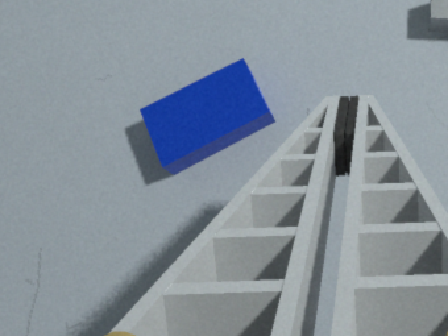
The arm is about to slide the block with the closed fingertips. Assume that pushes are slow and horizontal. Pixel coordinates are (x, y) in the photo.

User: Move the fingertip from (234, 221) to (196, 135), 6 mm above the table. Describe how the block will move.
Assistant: It slides, and turns clockwise by about 25° (seen from above).
